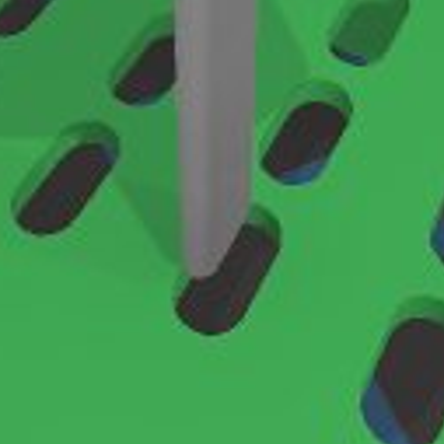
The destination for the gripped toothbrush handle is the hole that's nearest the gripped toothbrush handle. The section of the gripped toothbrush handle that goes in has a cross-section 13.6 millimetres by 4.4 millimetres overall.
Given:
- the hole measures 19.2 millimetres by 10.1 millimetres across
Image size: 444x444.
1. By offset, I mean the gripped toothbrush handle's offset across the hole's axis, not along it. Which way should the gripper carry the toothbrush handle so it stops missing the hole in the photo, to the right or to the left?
It should carry it to the right.
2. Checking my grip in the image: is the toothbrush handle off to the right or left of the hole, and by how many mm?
Left, 1.5 mm
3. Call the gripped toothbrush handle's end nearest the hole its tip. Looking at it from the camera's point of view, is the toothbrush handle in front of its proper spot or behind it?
behind
